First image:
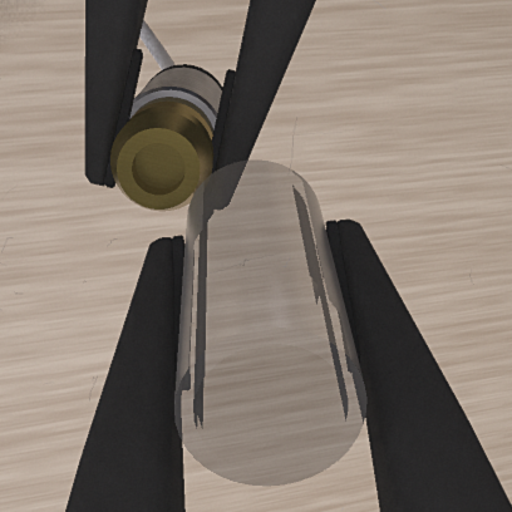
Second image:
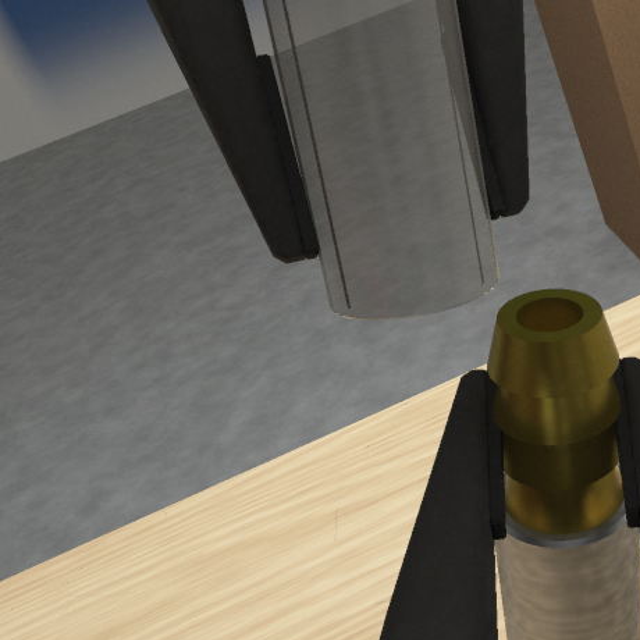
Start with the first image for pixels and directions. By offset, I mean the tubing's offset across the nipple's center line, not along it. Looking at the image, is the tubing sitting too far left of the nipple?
No
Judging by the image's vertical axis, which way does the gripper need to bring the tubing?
Up
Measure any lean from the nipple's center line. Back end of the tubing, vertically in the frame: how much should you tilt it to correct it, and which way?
11°, up
